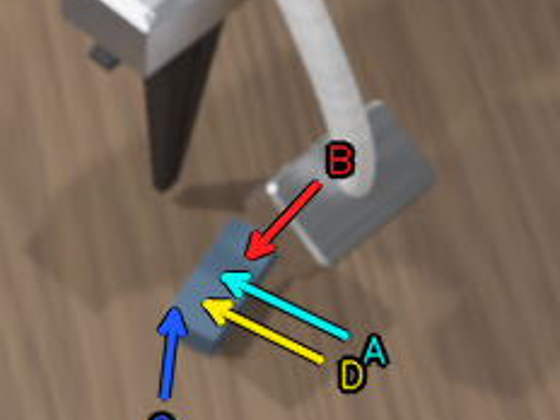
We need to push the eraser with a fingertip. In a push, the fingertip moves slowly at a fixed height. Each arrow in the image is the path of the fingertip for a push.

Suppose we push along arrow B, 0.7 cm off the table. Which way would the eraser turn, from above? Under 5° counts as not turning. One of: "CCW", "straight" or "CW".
straight
